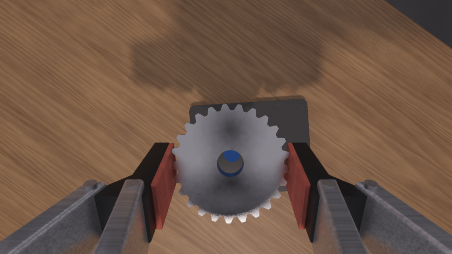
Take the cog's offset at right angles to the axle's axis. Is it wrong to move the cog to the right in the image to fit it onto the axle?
No
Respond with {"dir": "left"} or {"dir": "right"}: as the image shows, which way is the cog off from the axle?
{"dir": "left"}
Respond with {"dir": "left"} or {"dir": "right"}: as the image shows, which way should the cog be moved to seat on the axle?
{"dir": "right"}
